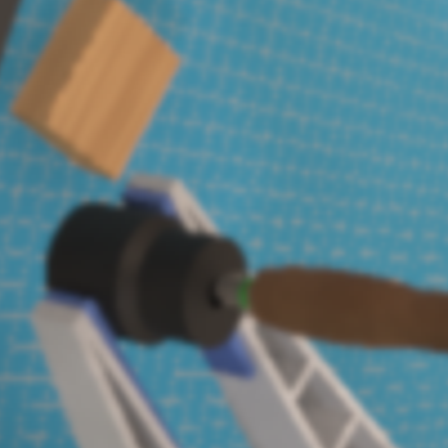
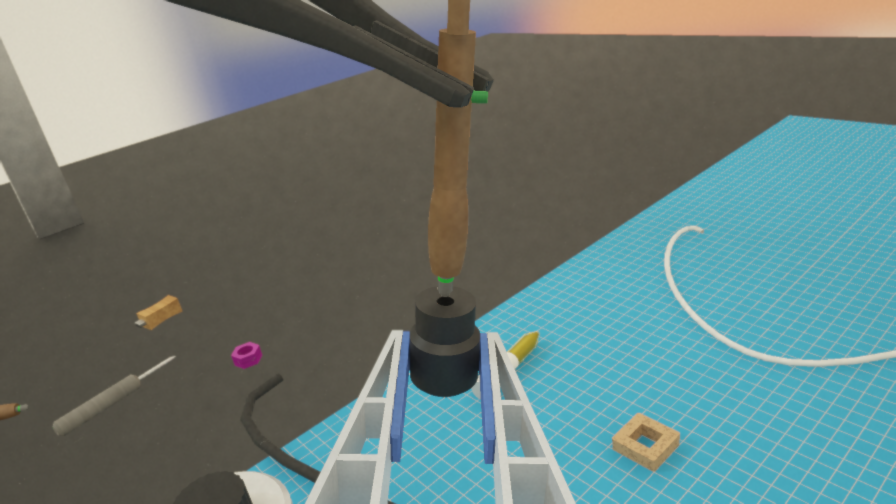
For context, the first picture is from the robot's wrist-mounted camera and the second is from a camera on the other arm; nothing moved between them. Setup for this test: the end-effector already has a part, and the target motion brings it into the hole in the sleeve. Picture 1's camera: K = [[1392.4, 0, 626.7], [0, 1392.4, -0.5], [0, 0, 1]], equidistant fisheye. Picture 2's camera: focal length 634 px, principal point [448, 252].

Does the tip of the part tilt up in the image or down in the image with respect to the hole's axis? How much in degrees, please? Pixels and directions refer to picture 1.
down, 1.5°

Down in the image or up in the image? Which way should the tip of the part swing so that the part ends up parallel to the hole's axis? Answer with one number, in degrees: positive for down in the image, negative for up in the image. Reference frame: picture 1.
-1.5

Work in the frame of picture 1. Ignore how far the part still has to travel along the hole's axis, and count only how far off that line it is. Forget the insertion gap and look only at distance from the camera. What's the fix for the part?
Move it away from the camera.

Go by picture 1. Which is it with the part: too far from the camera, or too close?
Too close to the camera, 1.3 mm.

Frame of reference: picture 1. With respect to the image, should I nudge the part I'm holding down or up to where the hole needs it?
down

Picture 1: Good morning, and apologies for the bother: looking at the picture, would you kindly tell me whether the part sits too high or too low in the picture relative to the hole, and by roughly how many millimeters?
Too high, by 0.7 mm

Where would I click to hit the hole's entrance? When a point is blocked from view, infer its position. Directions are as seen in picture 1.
[217, 293]

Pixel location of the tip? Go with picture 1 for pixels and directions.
[218, 287]

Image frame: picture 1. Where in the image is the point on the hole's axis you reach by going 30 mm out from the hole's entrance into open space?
[425, 332]

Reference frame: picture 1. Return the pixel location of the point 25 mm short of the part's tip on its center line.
[392, 315]

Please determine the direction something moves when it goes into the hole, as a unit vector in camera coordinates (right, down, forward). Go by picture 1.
[-0.94, -0.06, 0.32]

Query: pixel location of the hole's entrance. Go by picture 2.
[445, 301]

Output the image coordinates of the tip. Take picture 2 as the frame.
[444, 294]

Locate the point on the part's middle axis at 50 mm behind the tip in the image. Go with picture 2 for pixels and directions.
[454, 88]

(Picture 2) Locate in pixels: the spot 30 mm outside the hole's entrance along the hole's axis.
[447, 185]

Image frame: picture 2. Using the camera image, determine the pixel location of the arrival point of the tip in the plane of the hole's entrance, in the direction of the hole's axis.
[444, 297]

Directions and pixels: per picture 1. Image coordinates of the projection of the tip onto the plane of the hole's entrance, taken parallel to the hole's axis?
[213, 286]

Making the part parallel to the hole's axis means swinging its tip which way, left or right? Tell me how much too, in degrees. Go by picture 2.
right, 1.4°

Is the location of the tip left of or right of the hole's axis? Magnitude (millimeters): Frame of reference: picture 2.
left, 0.2 mm
